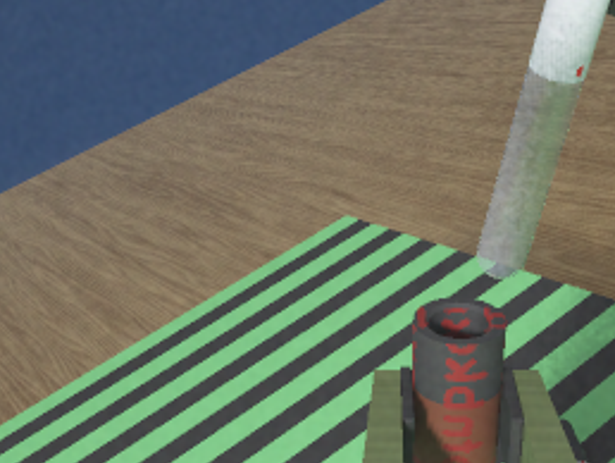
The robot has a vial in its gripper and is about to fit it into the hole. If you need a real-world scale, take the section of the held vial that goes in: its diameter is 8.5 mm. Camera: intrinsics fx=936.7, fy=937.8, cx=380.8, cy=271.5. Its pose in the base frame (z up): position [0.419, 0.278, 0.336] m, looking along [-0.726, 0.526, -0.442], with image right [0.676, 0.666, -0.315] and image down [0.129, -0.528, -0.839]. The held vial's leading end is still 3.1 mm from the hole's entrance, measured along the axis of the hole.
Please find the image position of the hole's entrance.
(459, 320)
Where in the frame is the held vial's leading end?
(496, 272)
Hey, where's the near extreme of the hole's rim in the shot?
(458, 336)
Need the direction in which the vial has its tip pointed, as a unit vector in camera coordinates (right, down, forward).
[-0.16, 0.77, 0.61]
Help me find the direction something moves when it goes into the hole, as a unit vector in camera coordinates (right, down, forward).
[0.00, 0.88, 0.47]
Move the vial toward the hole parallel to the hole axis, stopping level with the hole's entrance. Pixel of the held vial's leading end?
(495, 288)
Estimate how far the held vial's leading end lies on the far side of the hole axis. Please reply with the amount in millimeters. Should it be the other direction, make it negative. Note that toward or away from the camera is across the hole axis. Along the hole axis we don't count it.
11.3
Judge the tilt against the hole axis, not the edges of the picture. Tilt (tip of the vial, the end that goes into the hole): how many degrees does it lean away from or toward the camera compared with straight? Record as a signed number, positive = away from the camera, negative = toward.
9°
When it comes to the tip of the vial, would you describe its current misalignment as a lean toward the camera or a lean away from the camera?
Away
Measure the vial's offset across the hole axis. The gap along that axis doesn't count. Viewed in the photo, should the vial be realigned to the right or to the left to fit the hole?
Left
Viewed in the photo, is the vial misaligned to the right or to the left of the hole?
Right
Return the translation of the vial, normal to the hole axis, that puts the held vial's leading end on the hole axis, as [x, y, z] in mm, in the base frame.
[2.7, -12.2, 2.2]
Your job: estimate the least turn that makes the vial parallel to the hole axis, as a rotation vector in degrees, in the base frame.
[-1, -13, 3]
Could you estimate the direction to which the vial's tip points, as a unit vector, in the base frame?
[-0.45, -0.19, -0.87]
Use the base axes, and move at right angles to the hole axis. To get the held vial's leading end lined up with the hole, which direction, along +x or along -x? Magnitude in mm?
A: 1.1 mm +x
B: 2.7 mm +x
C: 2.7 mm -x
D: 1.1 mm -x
B
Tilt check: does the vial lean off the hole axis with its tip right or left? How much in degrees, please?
Left, 10 degrees
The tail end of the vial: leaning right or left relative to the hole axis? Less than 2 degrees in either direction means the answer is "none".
Right
